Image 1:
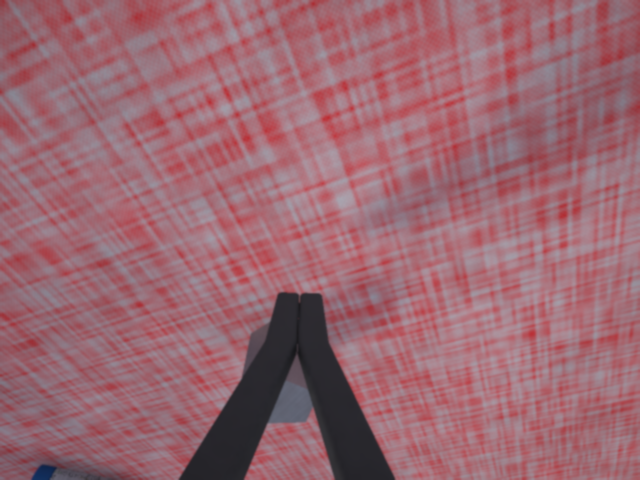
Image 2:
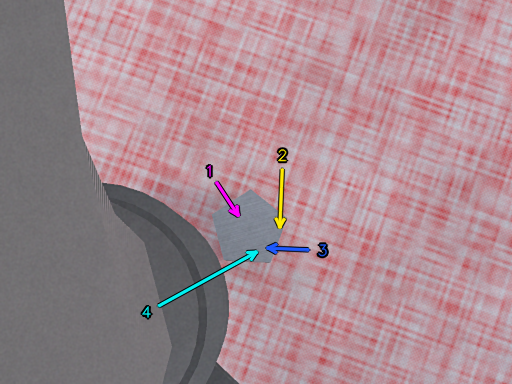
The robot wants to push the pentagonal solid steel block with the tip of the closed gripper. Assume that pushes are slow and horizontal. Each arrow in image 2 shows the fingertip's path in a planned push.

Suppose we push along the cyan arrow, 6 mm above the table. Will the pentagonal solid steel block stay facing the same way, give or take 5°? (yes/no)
no
